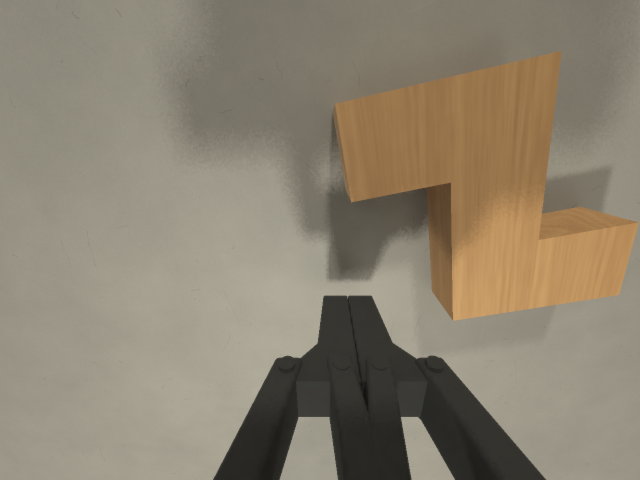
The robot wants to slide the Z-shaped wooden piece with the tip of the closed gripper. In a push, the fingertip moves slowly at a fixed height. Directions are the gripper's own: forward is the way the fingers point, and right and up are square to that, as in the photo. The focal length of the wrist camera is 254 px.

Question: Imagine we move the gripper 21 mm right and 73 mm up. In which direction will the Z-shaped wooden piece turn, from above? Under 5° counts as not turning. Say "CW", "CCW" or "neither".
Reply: CW
